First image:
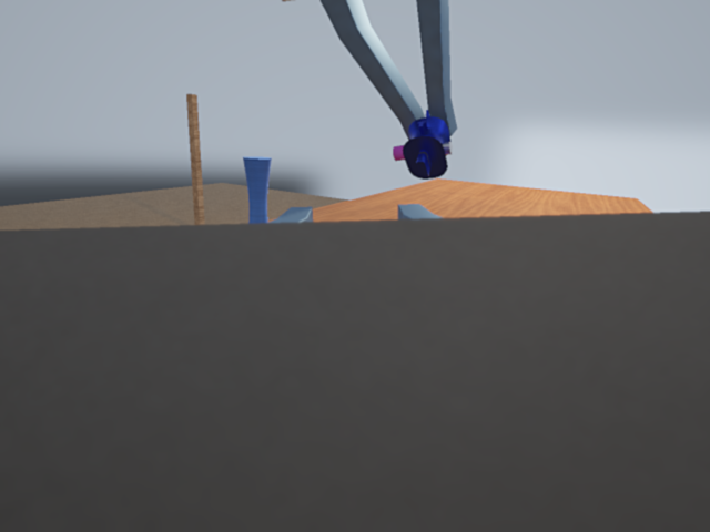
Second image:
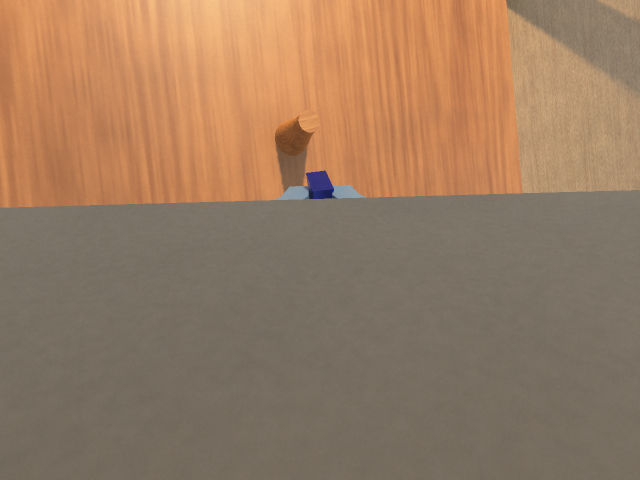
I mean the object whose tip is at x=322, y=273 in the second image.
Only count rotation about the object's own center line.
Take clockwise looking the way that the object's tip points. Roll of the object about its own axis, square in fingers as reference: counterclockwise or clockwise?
Counterclockwise

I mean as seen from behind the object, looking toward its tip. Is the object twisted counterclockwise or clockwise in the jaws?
Counterclockwise

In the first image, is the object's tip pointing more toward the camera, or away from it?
Toward
